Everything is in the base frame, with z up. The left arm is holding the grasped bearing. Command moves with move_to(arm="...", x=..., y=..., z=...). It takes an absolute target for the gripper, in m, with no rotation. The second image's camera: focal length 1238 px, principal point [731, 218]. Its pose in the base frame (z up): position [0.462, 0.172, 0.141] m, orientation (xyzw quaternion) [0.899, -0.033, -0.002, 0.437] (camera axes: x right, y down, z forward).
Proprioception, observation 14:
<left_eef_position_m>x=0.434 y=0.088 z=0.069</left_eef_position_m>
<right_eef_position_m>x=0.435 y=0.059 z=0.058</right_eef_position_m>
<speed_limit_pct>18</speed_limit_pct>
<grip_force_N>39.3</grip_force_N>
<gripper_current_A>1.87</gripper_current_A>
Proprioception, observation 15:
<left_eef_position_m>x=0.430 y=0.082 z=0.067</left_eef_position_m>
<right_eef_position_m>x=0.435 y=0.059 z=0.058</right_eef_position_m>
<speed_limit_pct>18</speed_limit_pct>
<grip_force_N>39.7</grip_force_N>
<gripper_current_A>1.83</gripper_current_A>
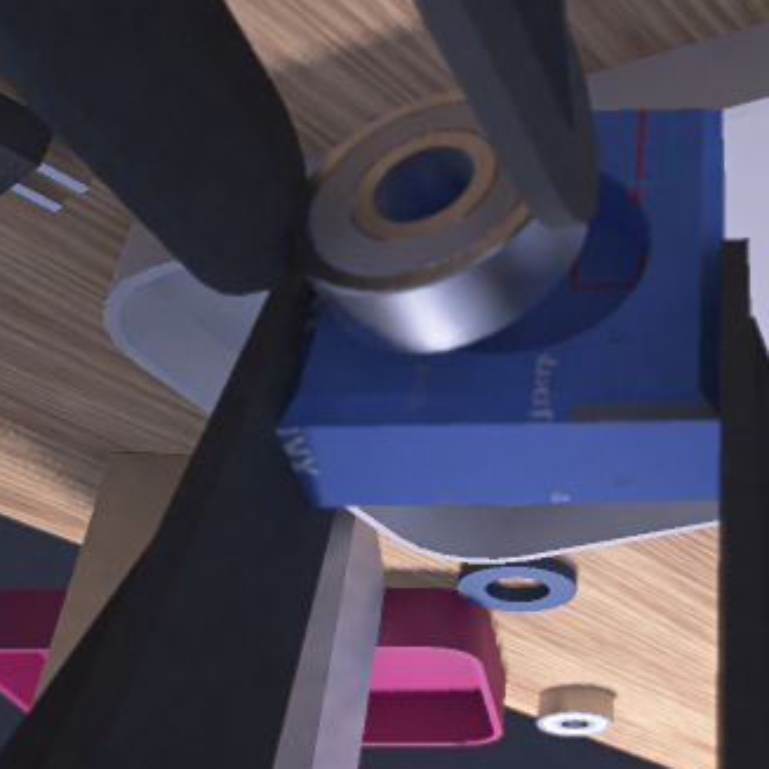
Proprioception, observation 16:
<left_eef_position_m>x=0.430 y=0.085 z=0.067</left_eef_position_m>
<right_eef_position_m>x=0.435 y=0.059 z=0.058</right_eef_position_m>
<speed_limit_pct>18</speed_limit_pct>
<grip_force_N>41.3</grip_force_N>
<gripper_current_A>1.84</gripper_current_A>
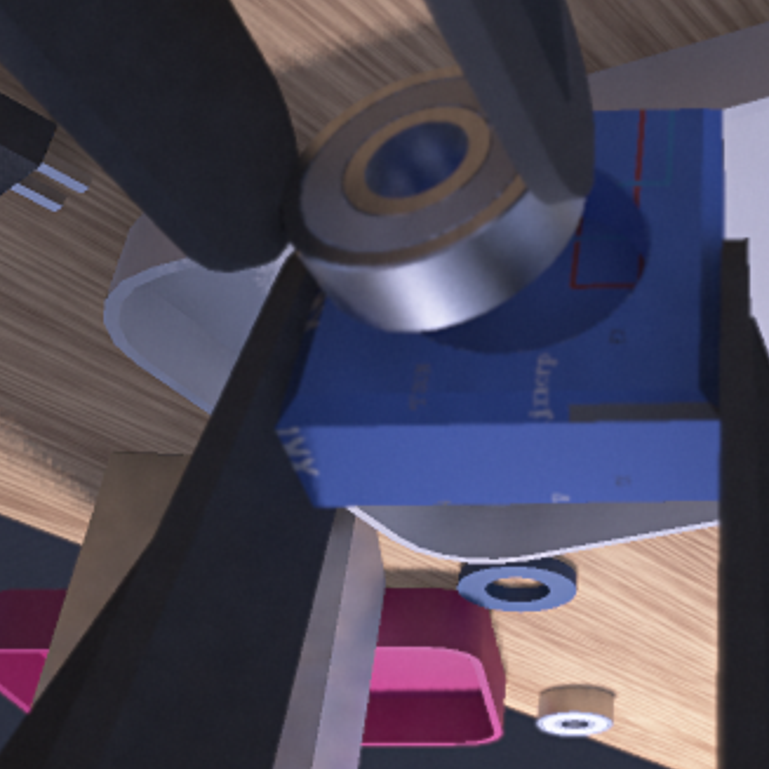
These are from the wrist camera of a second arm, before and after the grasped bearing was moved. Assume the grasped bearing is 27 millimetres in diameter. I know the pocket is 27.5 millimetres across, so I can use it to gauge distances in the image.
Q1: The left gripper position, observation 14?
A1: x=0.434 y=0.088 z=0.069
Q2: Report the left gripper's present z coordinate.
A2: 0.067 m
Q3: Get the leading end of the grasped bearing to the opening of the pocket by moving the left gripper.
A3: move_to(arm="left", x=0.434, y=0.076, z=0.064)
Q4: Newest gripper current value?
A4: 1.84 A
